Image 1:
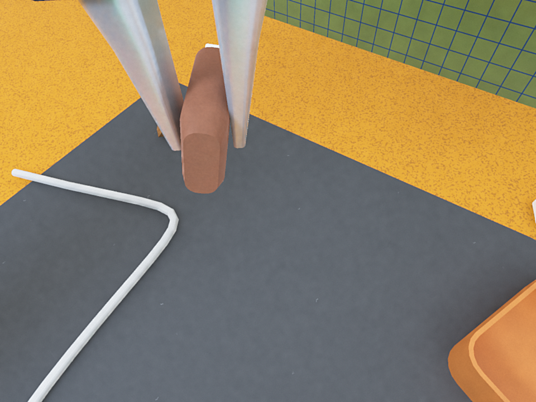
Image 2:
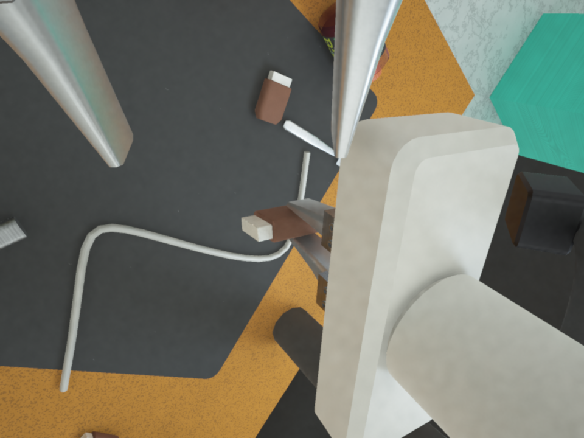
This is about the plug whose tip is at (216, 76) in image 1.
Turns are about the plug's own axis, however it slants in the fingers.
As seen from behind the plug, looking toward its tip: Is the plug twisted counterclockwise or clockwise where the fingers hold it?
clockwise
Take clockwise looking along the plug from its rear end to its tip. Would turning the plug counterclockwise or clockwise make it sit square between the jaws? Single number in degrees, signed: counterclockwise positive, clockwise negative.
10.9
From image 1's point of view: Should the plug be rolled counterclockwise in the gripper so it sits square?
yes
